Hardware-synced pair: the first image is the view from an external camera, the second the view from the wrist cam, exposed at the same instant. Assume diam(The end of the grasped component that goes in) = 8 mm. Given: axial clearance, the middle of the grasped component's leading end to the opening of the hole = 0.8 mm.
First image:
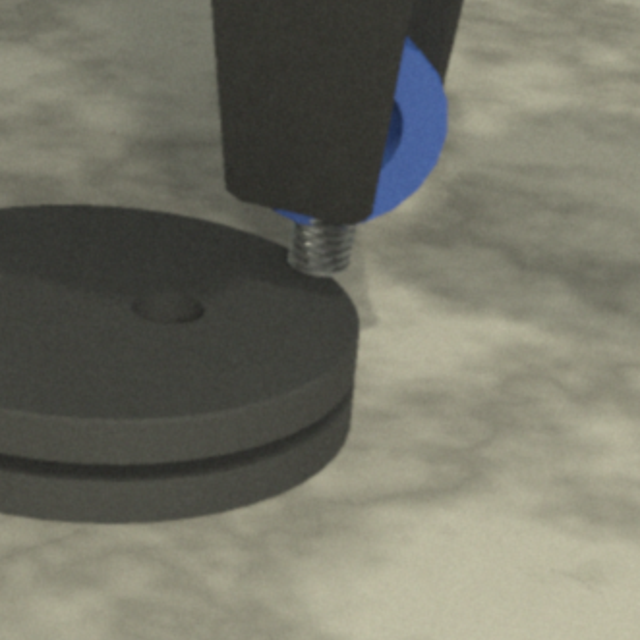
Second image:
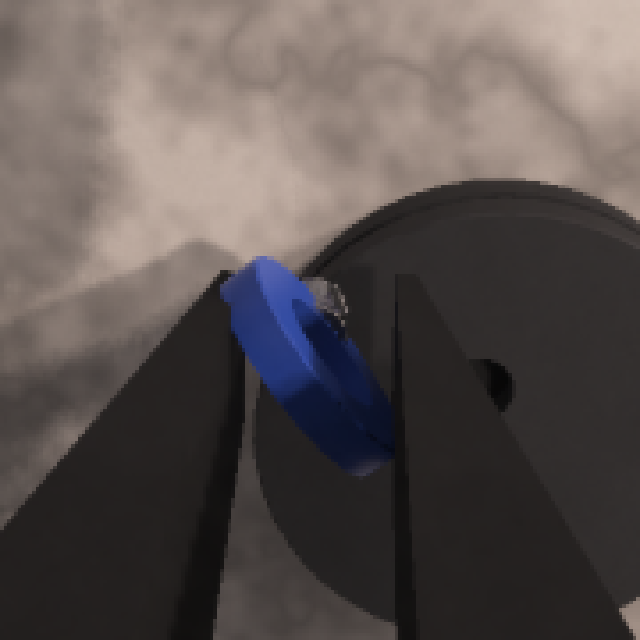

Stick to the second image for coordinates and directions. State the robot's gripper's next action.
Tilt the grasped component's back end 3° left and 5° away from the camera, pivoting on its leading end. Shift the grasped component 19.8 mm right and 12.4 mm away from the camera. Then push it straight in.
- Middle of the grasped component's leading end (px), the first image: (318, 263)
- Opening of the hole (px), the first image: (167, 308)
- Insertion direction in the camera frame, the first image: [-0.09, 0.93, 0.34]
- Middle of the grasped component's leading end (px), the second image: (313, 308)
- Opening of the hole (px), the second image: (478, 390)
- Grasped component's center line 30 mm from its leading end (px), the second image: (315, 403)
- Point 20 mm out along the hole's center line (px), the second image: (491, 471)
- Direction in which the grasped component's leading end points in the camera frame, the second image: [-0.03, -0.37, 0.93]
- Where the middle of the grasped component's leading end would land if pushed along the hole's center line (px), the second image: (313, 305)
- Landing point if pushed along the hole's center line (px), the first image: (317, 269)
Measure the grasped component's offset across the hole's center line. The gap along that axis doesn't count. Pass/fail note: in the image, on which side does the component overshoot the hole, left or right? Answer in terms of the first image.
Right
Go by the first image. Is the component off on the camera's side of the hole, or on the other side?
the other side
